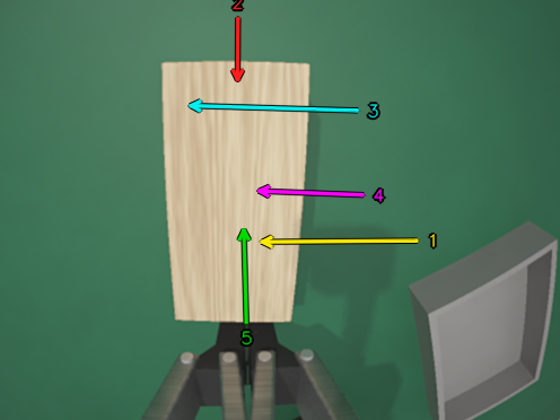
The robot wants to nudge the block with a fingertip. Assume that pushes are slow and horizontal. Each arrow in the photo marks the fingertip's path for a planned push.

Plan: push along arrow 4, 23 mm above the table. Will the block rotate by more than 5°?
No
